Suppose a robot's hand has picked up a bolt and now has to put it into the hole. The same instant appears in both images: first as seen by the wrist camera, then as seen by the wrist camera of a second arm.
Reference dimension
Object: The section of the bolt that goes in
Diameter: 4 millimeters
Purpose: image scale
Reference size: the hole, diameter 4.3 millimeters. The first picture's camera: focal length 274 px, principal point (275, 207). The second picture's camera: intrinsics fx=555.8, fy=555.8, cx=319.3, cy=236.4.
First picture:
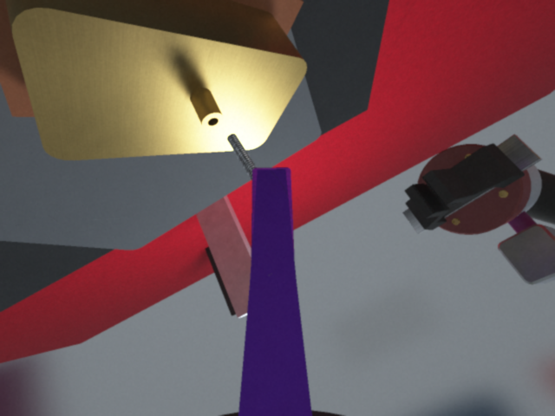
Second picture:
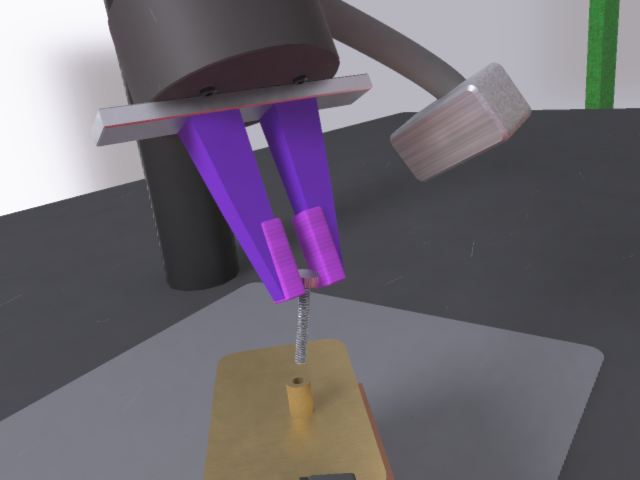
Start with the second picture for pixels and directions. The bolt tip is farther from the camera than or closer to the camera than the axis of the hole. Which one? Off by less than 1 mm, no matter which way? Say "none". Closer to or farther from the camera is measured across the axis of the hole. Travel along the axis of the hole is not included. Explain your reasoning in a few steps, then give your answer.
The second picture: leading end at (300, 362), hole at (298, 380)
The first picture: leading end at (231, 137), hole at (213, 121)
Let g be the gap along the axis, d the offset away from the second picture's camera, and s the offset to the right in the second picture
s ≈ 1.7 mm
In the second picture it looks 6.2 mm out along the axis: 0.85 g + 0.53 d = 6.2
In the first picture it looks 7.5 mm out along the axis: 0.77 g - 0.37 d - 0.52 s = 7.5
Solving: g = 9.3 mm, d = -3.3 mm
Answer: Closer
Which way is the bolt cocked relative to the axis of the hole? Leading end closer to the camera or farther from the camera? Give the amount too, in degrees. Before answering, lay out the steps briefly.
If it were straight, the bolt would be seen about 60° from end-on
It's seen about 63° from end-on
Its back end leans 63 - 60 = 3° farther from the camera, so its leading end points closer to the camera
Answer: 3 degrees closer
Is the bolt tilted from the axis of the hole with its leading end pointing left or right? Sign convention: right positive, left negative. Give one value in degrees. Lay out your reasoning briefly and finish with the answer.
Leading end at (300, 362)
30 mm back along its center line: (305, 280)
If it were straight, that would be at (290, 282)
The difference has a component of 15.5 px right
At about 3.0 px/mm, that's 15.5 / 3.0 = 5.2 mm
Its back end leans asin(5.2 / 30) = 10° that way, so its leading end points left
Answer: -10
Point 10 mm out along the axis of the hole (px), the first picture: (223, 142)
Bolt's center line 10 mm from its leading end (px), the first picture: (242, 155)
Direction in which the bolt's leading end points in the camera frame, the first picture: [-0.47, -0.75, 0.47]
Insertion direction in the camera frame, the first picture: [-0.43, -0.84, 0.32]
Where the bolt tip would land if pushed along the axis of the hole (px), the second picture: (303, 385)
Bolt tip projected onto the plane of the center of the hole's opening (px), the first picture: (222, 118)
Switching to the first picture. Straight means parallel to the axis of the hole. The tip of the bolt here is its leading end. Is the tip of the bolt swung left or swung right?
It's swung left.
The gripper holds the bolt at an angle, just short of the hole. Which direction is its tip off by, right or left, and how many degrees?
Left, 4 degrees
